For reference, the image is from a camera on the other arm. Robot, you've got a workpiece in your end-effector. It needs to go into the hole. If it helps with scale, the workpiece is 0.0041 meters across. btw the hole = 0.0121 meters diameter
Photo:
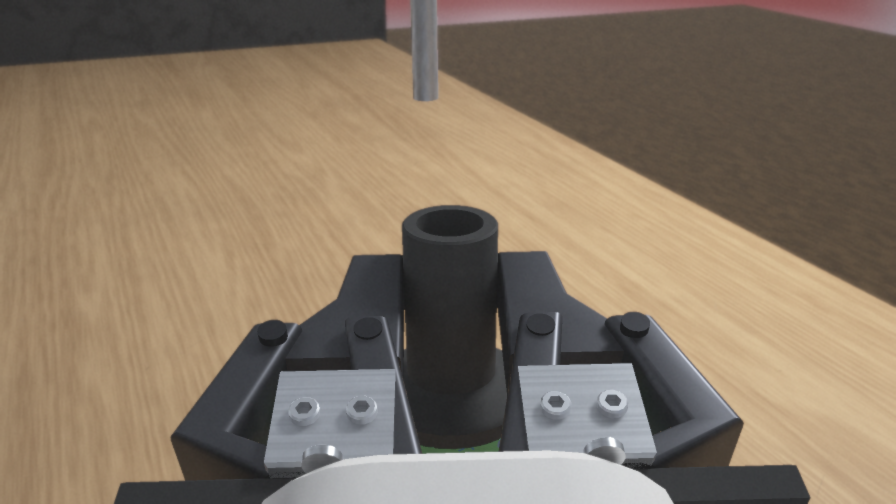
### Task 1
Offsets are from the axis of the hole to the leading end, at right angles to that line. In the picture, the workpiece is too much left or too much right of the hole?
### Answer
Too much left
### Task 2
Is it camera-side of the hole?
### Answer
Yes.
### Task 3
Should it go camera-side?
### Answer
No.
